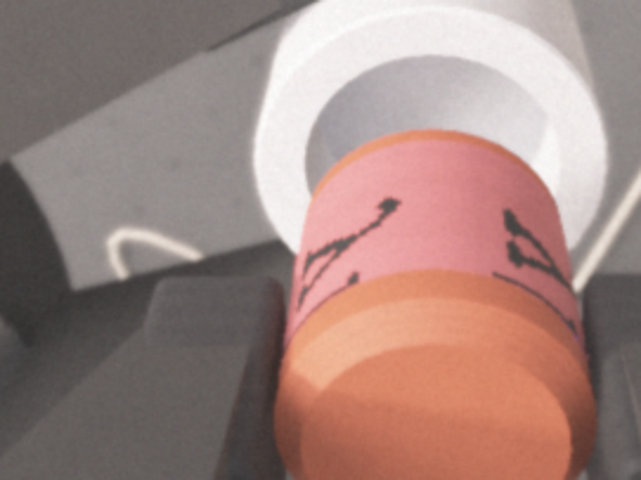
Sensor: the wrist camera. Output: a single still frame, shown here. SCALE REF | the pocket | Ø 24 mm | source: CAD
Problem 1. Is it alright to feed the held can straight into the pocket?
Yes. It's lined up and straight, so push it straight in.

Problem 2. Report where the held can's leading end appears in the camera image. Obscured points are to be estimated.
(432, 227)

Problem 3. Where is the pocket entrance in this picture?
(431, 168)

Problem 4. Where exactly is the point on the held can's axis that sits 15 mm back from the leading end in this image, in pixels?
(434, 345)

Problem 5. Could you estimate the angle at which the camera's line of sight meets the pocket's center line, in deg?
32

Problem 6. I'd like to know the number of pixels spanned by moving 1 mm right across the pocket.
10.7

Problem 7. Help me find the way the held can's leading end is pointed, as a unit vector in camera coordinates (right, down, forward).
[0.01, -0.42, 0.91]

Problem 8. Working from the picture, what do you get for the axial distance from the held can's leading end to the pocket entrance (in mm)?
9.4

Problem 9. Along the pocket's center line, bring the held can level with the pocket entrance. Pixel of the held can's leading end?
(431, 168)

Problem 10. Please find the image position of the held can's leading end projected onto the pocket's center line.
(432, 227)
